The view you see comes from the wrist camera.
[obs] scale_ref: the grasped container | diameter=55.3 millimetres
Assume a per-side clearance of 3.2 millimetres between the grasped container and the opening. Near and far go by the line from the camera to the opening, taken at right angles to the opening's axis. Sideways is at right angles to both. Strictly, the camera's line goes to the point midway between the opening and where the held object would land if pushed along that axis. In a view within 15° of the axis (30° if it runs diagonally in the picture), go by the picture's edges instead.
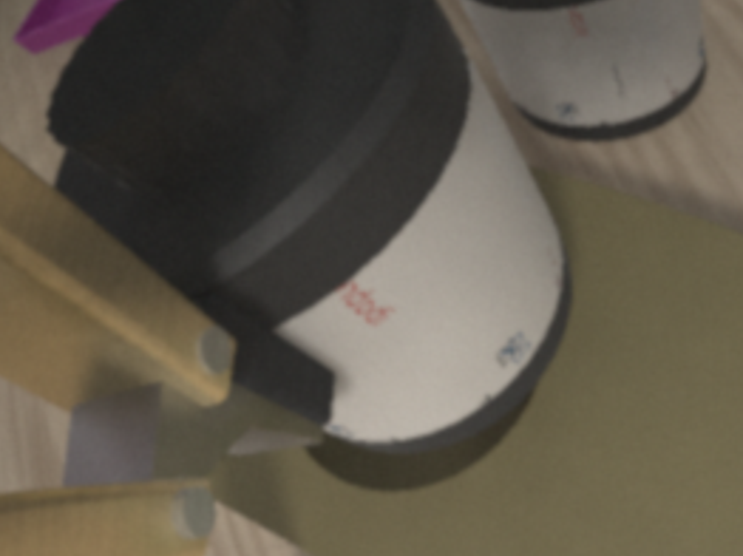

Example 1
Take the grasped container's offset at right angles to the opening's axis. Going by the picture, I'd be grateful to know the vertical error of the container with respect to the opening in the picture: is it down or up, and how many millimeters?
Up, 8.2 mm
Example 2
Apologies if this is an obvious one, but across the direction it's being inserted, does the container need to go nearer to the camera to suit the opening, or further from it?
further
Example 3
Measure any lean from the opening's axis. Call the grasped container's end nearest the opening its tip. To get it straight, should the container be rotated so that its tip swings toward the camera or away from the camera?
Away from the camera
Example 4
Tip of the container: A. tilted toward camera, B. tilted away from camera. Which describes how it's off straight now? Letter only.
A
